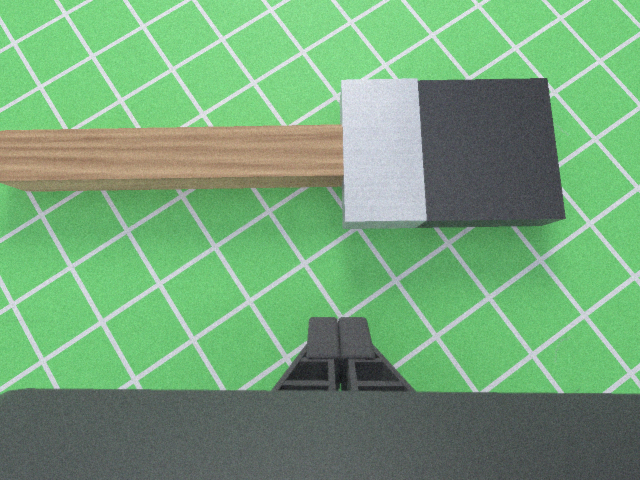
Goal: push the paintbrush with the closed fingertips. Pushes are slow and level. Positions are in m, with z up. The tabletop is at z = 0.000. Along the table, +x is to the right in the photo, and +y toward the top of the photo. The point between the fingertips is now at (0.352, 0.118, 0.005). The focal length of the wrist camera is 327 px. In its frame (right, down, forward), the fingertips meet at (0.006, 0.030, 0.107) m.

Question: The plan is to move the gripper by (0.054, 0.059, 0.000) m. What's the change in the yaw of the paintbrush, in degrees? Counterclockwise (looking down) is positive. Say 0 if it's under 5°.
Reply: 14

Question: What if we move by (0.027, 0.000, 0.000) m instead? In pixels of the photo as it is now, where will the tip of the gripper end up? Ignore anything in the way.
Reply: (420, 332)

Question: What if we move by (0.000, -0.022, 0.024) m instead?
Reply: (342, 434)

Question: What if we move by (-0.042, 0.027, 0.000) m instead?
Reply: (215, 251)
